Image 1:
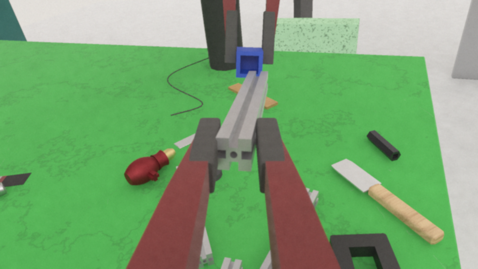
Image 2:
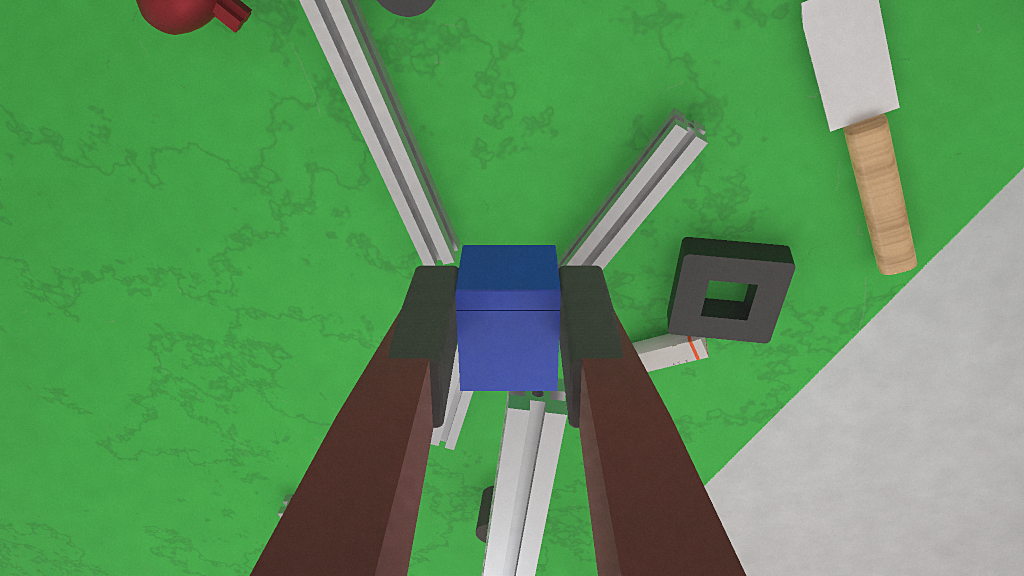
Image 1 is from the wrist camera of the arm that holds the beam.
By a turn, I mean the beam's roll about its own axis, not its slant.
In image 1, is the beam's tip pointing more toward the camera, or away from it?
Away
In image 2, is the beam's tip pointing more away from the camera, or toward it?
Toward
